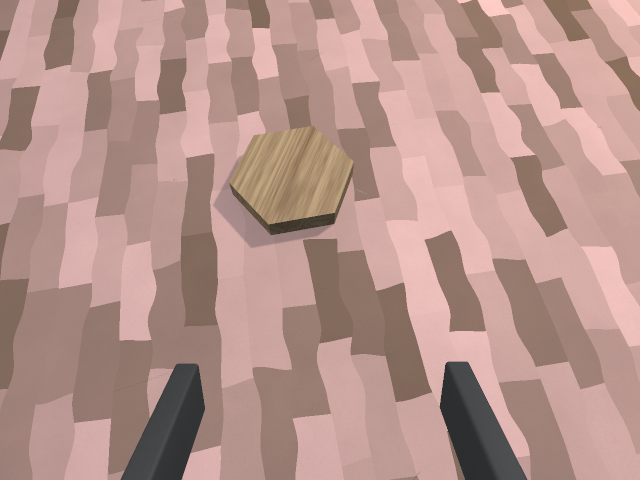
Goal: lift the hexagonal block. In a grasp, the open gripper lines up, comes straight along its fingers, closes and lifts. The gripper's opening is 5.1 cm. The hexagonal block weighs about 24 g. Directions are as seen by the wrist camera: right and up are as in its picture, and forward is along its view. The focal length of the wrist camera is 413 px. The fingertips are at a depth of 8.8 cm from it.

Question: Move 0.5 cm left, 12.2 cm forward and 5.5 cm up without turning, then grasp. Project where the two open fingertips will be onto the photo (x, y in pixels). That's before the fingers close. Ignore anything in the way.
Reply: (260, 192) and (360, 191)

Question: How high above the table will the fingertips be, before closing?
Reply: 2.3 cm

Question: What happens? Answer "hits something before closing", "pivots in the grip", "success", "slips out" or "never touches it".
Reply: never touches it

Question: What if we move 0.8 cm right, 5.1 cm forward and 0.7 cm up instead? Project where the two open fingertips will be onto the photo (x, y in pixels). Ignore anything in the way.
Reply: (270, 311) and (422, 309)

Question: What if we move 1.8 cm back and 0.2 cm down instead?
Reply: (173, 433) and (472, 431)

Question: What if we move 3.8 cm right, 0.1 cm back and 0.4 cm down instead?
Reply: (380, 407) and (621, 405)

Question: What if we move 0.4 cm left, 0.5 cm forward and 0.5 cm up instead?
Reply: (191, 355) and (416, 353)

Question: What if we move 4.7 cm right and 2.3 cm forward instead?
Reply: (403, 355) and (593, 354)

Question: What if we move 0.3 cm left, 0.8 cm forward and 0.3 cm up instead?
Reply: (199, 360) and (418, 358)

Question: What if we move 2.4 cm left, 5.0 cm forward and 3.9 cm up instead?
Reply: (173, 216) and (325, 215)

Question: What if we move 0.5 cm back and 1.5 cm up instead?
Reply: (196, 319) and (448, 317)
